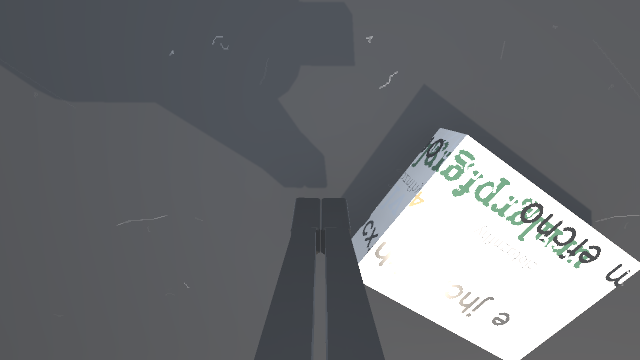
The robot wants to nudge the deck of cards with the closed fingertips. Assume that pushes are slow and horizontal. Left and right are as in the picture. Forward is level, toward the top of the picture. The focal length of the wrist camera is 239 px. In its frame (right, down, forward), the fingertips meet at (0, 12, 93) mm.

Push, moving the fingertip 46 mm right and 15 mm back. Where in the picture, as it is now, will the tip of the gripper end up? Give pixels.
(434, 244)

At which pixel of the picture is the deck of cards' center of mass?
(479, 255)

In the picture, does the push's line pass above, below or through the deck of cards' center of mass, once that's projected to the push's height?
Through it

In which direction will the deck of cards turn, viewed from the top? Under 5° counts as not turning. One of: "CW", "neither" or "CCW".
neither

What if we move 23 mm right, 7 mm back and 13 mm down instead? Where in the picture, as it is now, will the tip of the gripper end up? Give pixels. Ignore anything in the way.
(372, 210)
